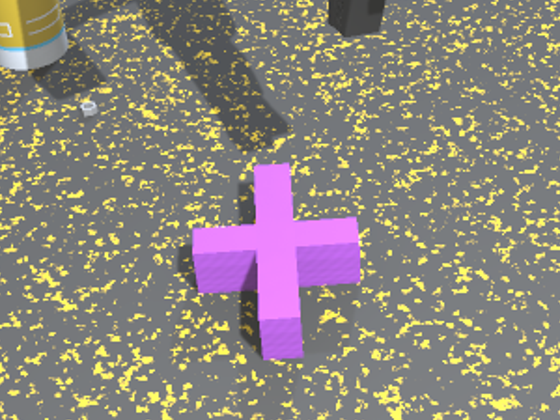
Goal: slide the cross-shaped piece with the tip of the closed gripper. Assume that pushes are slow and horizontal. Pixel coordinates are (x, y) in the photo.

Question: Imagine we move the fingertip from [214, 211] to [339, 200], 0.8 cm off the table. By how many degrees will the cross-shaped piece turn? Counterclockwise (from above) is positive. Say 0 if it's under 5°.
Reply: -46
